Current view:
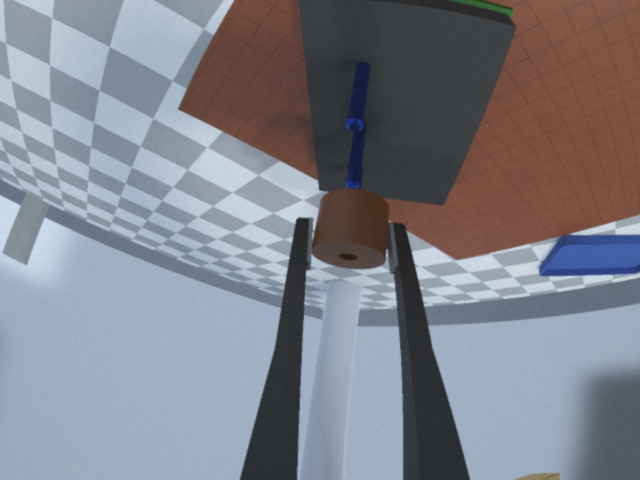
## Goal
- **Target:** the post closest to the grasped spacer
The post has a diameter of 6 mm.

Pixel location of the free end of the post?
(352, 186)
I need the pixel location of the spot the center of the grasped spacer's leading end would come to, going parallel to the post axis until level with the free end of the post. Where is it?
(357, 184)
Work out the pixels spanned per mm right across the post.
2.3
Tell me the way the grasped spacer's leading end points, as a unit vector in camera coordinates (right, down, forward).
[0.16, -0.90, 0.40]
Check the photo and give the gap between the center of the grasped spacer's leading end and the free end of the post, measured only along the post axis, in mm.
11.3 mm
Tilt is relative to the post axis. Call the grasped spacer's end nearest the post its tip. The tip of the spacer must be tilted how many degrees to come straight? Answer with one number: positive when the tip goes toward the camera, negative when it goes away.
-4°
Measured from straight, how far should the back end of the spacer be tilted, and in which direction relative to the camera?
4°, toward the camera
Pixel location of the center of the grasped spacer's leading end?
(354, 207)
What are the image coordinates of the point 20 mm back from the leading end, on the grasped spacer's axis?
(348, 253)
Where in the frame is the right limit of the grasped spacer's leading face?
(389, 212)
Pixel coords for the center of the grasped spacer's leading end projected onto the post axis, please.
(348, 208)
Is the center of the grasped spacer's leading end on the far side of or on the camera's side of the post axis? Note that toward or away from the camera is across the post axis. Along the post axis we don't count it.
Camera's side
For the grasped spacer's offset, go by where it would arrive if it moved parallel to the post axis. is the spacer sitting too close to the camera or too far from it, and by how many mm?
too close to the camera, 1.7 mm
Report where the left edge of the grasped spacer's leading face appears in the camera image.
(320, 202)
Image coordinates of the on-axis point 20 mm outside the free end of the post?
(346, 227)
